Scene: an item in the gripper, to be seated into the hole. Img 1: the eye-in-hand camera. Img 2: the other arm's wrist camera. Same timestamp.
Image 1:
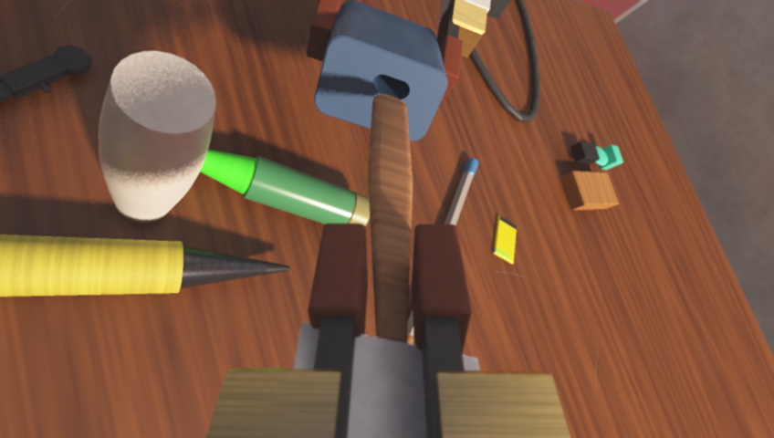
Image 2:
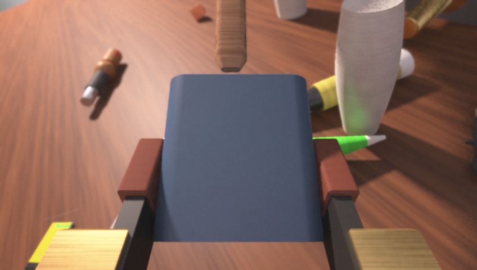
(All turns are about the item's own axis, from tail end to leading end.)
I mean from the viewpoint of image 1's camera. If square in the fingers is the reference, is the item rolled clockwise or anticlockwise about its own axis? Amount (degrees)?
19° clockwise
